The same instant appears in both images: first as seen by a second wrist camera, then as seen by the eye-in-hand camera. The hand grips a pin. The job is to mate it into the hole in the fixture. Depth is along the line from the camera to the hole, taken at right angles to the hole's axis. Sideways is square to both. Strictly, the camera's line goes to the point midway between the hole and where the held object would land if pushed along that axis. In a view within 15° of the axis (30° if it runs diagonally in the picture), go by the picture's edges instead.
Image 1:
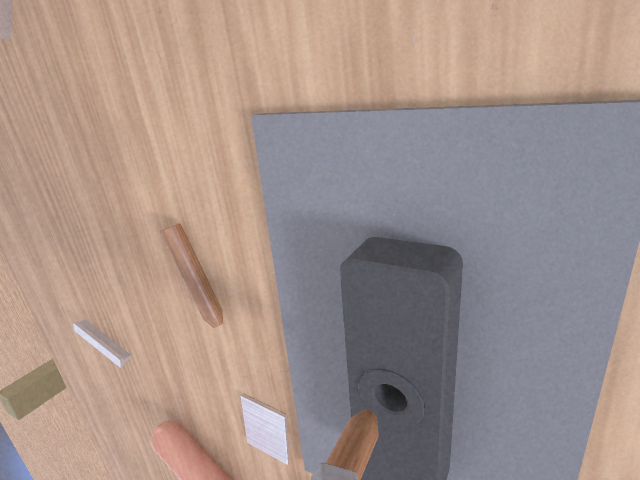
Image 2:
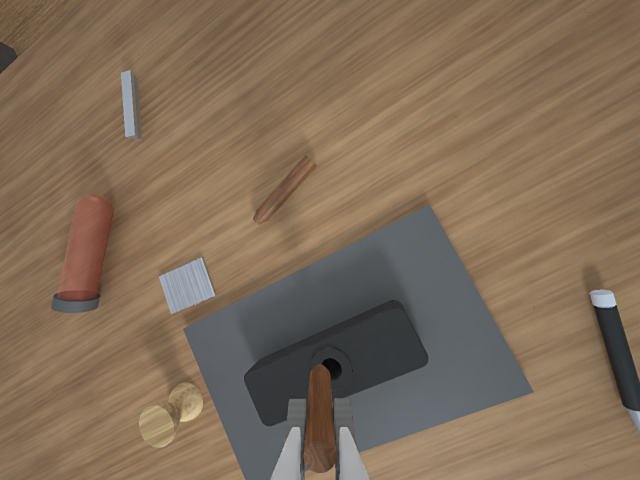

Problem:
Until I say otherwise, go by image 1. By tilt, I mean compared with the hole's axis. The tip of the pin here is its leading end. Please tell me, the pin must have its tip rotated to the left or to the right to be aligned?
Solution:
To the right.
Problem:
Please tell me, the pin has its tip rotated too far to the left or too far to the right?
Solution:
Too far to the left.
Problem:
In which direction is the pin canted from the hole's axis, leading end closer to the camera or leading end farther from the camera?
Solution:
Farther
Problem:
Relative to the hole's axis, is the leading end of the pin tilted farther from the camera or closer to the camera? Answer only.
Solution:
Farther
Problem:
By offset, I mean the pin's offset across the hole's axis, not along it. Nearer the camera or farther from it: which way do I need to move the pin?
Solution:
Nearer the camera.
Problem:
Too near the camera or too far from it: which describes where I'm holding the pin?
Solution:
Too far from it.
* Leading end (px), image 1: [368, 417]
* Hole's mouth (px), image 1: [389, 399]
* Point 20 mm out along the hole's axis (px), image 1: [368, 440]
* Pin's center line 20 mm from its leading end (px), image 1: [350, 456]
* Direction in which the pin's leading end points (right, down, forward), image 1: [0.41, -0.23, 0.88]
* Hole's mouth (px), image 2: [330, 369]
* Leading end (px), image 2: [320, 370]
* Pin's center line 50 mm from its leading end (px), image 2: [320, 432]
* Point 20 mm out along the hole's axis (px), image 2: [324, 386]
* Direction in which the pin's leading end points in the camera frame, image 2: [0.00, 0.01, 1.00]
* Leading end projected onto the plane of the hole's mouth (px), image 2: [322, 363]
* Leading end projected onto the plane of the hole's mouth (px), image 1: [377, 401]
